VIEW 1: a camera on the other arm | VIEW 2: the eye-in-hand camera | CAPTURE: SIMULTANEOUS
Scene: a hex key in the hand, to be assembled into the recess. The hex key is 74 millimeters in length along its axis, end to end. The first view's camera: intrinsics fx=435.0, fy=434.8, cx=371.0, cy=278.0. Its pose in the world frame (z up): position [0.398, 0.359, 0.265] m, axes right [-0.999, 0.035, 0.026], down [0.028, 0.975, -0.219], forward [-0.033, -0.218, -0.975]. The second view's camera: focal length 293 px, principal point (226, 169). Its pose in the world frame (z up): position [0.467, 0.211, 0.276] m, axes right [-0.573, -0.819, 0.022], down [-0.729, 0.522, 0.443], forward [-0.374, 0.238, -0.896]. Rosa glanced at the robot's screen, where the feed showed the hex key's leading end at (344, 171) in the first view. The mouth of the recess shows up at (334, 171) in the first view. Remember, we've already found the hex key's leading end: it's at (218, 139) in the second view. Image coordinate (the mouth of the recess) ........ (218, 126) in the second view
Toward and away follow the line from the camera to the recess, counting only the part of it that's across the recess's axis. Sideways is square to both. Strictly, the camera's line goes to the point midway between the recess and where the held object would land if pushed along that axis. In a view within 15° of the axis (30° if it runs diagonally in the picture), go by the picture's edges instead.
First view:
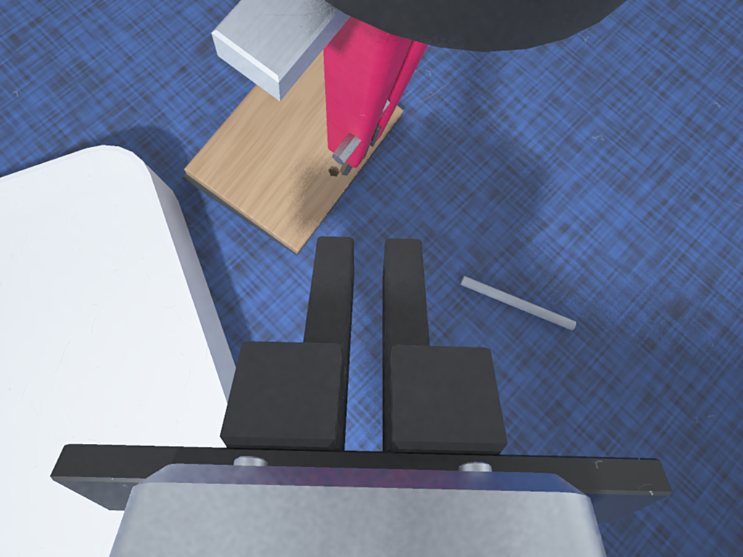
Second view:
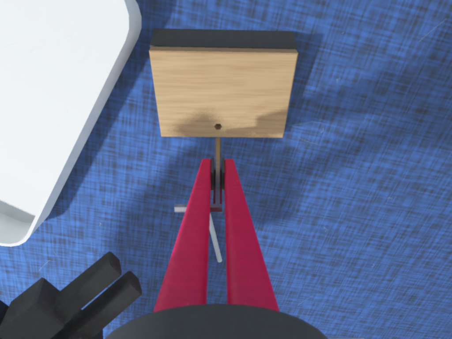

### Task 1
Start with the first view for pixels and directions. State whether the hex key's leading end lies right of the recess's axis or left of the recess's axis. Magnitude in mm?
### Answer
right, 5.0 mm
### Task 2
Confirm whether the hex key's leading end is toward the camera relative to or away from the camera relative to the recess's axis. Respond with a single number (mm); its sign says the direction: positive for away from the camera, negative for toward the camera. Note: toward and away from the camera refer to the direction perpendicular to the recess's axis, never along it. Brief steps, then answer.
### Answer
The first view: leading end at (344, 171), recess at (334, 171)
The second view: leading end at (218, 139), recess at (218, 126)
Let g be the gap along the axis, d the offset away from the first view's camera, and s the offset to the right in the first view
s ≈ 5.0 mm
In the first view it looks 2.3 mm out along the axis: 0.34 g + 0.94 d - 0.03 s = 2.3
In the second view it looks 9.6 mm out along the axis: 0.53 g - 0.16 d + 0.83 s = 9.6
Solving: g = 10.0 mm, d = -1.0 mm
So: -1.0
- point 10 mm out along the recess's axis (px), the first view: (336, 164)
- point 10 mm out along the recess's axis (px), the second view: (218, 134)
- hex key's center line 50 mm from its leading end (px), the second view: (217, 183)
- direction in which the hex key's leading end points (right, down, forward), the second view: [-0.02, -0.65, 0.76]
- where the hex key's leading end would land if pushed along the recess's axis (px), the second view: (218, 132)
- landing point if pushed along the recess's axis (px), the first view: (341, 177)
